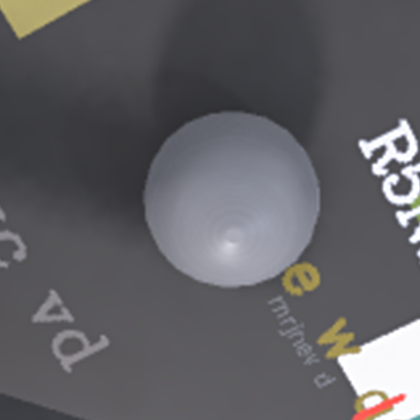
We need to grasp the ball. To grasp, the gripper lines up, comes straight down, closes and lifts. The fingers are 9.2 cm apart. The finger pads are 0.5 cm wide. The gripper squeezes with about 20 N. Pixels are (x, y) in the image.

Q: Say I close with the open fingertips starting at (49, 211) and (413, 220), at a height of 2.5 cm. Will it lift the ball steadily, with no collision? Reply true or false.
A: true
